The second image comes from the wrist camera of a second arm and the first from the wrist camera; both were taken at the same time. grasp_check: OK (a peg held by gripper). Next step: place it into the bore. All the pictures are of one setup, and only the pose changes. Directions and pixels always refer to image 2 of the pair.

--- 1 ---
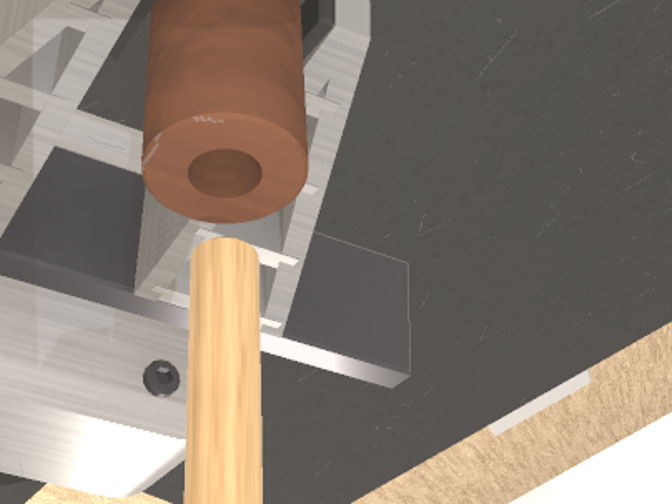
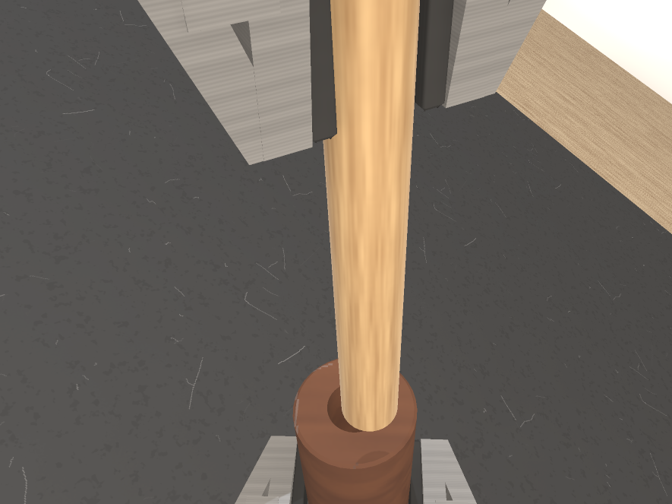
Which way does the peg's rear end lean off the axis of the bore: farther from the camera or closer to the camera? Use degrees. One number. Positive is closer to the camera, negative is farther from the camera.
0

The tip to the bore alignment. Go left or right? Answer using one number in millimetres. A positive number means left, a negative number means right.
1.8

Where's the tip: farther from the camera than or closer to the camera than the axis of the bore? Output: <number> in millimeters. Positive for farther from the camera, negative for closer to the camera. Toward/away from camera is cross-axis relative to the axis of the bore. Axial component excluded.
-3.9

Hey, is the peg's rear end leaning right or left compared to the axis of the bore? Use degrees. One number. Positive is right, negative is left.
0

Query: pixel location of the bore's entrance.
[354, 406]

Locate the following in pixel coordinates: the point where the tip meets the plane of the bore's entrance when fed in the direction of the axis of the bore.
[369, 434]

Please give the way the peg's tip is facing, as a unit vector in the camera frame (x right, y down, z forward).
[0.01, 0.73, 0.68]

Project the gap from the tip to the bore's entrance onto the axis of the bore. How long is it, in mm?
6.2 mm

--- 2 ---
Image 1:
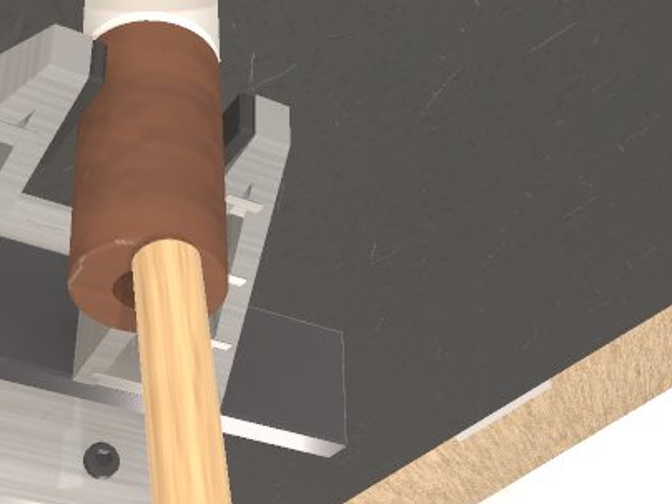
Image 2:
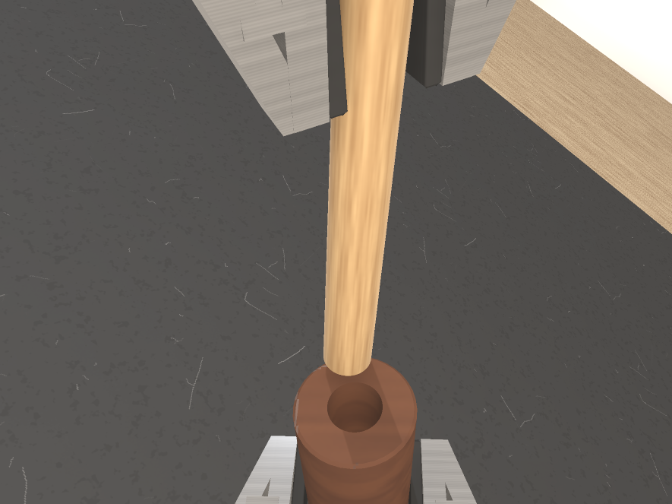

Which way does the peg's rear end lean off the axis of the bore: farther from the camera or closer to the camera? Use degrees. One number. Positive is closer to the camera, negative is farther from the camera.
-2

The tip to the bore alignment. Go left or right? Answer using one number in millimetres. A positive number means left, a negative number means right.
-0.7

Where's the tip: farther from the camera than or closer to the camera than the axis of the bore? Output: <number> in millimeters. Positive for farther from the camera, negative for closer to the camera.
6.7

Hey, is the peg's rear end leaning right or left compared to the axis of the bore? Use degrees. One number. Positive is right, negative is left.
4

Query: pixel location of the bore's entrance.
[354, 406]

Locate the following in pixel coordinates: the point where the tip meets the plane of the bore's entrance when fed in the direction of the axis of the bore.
[347, 362]

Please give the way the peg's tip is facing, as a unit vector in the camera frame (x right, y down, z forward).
[-0.07, 0.75, 0.65]

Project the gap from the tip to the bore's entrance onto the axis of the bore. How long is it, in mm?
0.8 mm
